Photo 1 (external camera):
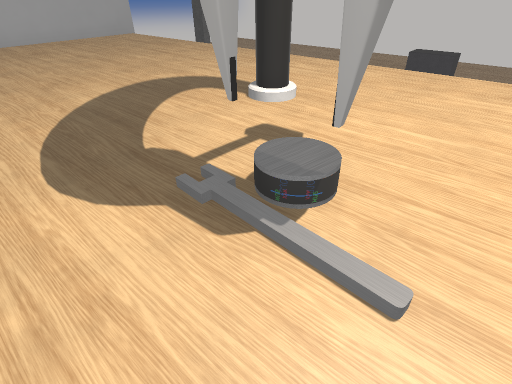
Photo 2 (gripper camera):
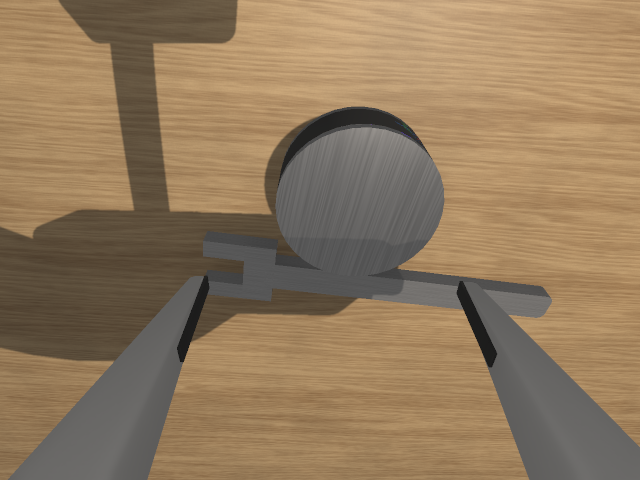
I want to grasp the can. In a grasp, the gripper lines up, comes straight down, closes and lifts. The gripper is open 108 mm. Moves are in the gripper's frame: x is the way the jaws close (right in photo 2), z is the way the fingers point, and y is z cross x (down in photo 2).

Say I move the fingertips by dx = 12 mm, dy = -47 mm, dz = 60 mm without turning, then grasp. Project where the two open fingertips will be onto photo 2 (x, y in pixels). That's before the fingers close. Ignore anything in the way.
[248, 130] and [466, 136]

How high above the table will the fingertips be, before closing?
18 mm

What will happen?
It slips out as the fingers close.

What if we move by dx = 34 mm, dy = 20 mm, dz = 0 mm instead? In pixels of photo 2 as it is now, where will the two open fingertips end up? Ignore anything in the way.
[287, 317] and [519, 321]

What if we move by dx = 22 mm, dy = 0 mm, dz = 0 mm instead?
[259, 282] and [507, 287]
